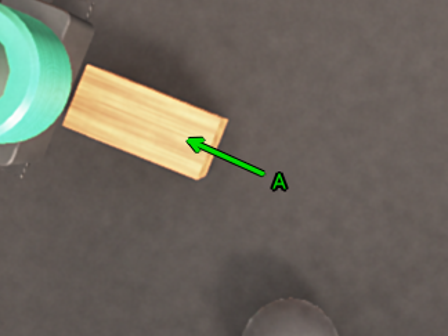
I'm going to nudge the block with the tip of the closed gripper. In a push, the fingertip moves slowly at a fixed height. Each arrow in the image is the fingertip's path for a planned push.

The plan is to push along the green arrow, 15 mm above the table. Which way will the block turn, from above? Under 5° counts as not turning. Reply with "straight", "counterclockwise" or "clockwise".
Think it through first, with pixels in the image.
The push goes from [262, 173] to [189, 140].
In the image, it goes mostly left.
The center of mass is at [148, 122].
The push's line passes through the center of mass.
Pushing left, through the center of mass, slides it with almost no turn.
Answer: straight
